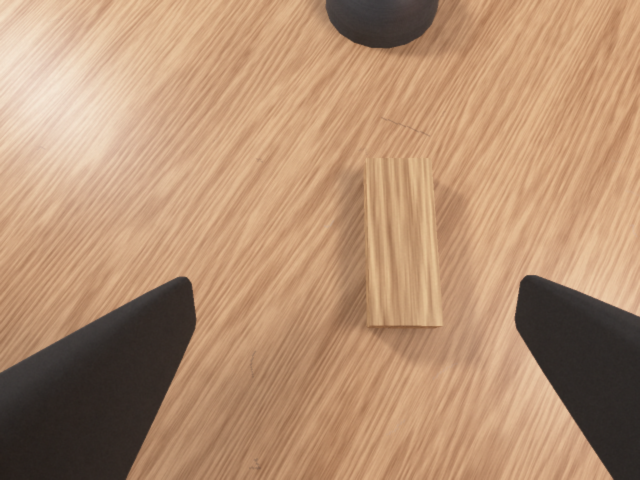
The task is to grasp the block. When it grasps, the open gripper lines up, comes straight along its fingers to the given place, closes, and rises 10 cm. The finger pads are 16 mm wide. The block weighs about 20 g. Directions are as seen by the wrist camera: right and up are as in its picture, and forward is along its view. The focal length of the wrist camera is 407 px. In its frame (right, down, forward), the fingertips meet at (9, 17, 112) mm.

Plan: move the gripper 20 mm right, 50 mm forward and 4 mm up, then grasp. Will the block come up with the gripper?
No.
